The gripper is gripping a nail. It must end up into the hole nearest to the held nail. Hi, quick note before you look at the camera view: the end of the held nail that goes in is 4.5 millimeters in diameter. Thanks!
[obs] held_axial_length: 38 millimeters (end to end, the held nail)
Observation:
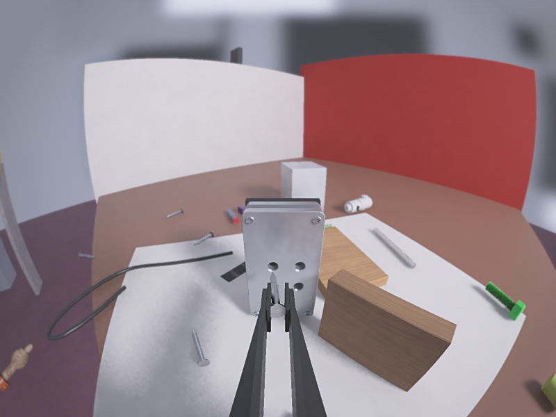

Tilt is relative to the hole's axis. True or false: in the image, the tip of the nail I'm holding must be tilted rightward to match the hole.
True
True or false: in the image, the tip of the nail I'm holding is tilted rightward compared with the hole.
False
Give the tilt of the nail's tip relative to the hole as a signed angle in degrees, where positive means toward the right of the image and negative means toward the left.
-4°
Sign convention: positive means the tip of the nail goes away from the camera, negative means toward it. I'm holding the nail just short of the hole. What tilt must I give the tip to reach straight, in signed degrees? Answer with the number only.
-5
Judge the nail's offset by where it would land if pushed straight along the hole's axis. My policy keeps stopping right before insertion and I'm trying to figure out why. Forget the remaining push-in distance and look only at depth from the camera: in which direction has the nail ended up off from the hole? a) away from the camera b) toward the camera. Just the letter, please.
b
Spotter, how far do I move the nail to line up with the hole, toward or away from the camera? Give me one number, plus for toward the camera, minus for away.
-3 mm
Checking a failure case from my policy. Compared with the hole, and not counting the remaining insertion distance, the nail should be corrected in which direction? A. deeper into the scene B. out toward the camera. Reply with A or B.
A
